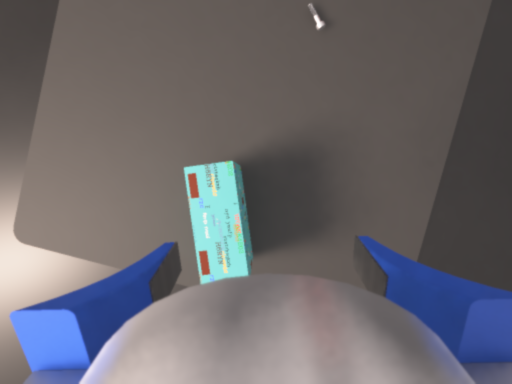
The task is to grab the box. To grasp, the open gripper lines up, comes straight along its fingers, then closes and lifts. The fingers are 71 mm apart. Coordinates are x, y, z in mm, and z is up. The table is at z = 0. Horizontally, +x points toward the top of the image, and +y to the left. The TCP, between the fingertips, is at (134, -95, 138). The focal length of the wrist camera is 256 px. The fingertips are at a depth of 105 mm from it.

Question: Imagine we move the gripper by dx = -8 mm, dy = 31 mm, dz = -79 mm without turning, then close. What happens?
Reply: It's held firmly, and lifts cleanly.
